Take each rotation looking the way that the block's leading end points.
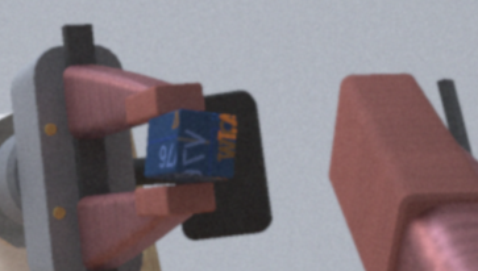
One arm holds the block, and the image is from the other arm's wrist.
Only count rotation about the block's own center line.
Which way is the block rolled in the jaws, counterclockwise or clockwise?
Counterclockwise
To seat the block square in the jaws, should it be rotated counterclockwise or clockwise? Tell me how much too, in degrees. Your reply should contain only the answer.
11 degrees clockwise
